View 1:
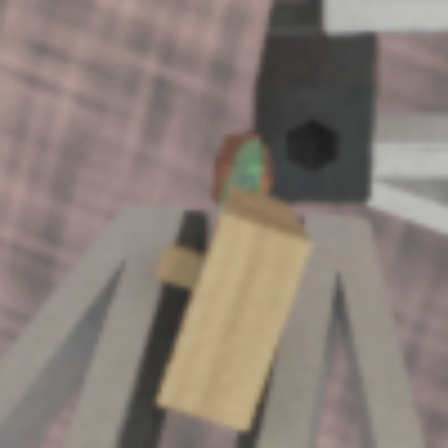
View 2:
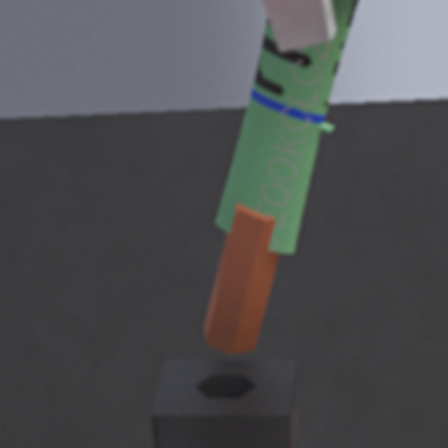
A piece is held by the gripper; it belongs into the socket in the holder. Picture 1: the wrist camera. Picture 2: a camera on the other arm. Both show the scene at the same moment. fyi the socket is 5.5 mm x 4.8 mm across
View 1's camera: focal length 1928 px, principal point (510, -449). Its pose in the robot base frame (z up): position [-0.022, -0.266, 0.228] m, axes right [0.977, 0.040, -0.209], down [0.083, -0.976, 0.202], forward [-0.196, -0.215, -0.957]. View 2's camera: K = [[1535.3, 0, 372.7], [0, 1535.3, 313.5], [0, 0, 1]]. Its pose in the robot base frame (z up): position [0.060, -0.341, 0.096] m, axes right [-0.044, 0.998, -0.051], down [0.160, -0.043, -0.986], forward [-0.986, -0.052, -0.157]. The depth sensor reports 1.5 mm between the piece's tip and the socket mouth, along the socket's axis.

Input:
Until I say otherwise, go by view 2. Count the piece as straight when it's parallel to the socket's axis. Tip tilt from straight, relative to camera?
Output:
7° away from the camera.

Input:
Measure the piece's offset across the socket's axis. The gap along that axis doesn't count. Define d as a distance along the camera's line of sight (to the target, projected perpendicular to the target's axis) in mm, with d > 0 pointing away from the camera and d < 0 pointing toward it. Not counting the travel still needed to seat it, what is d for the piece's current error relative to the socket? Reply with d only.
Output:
6.4

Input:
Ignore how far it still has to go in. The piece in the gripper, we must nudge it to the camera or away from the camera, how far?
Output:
To the camera, 6.4 mm.

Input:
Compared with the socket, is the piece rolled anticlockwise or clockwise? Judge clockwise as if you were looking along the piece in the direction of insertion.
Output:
clockwise

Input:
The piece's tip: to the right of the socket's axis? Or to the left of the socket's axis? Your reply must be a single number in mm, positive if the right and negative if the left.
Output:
0.5
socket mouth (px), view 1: (312, 145)
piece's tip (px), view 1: (242, 156)
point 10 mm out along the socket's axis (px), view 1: (305, 197)
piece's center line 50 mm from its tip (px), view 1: (235, 310)
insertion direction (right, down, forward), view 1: [-0.04, -0.16, 0.99]
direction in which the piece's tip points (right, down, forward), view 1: [-0.13, 0.10, 0.99]
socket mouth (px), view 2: (225, 386)
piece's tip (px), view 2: (228, 340)
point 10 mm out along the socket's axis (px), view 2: (221, 281)
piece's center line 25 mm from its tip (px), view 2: (291, 90)
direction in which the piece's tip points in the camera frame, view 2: [-0.25, 0.85, 0.46]
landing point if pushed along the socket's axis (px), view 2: (229, 355)
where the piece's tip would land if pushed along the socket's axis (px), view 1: (243, 148)
